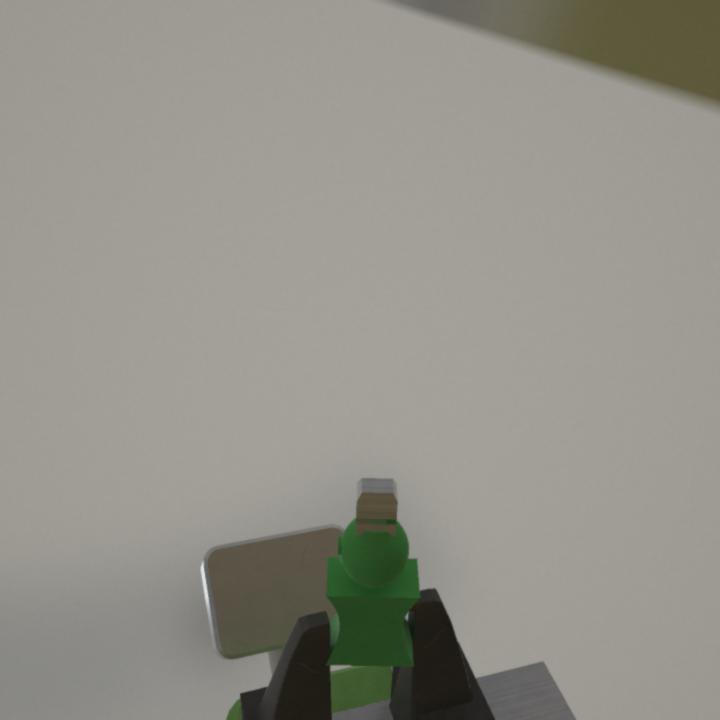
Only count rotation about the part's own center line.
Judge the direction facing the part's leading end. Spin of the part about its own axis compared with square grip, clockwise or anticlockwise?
Clockwise
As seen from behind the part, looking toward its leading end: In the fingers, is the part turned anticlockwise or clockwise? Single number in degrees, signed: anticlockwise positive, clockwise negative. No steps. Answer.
16.5
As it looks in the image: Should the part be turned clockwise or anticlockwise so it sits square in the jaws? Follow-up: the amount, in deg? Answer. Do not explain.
16.5 degrees anticlockwise
